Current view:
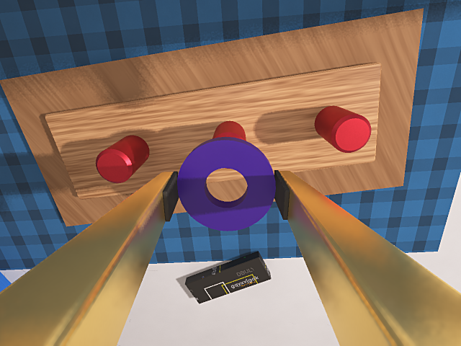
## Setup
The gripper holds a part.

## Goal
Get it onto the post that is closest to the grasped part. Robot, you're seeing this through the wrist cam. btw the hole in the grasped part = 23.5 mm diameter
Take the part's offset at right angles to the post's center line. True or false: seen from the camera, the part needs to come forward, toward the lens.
True
